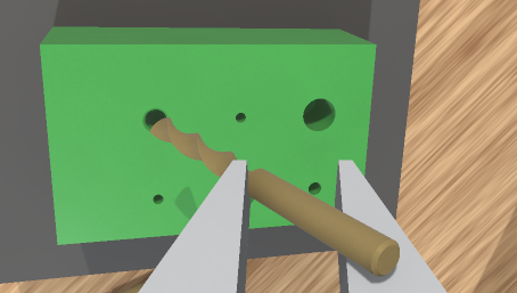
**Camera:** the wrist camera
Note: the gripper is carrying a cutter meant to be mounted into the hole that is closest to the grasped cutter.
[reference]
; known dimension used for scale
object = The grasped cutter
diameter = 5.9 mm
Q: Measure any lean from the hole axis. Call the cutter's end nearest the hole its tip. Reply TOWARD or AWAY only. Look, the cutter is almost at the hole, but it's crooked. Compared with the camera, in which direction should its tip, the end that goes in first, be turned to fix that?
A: AWAY

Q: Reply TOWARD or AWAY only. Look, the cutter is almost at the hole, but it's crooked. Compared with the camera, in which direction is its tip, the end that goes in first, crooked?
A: TOWARD

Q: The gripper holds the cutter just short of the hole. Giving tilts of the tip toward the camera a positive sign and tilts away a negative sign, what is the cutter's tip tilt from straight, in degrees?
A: +3°

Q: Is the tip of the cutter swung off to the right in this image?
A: No.

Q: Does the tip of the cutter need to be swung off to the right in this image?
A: Yes.

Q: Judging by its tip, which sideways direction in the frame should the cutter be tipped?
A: Right

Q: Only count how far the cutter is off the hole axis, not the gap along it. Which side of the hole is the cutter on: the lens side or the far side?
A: the lens side

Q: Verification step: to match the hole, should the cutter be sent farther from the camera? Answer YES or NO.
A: YES

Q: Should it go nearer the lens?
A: No
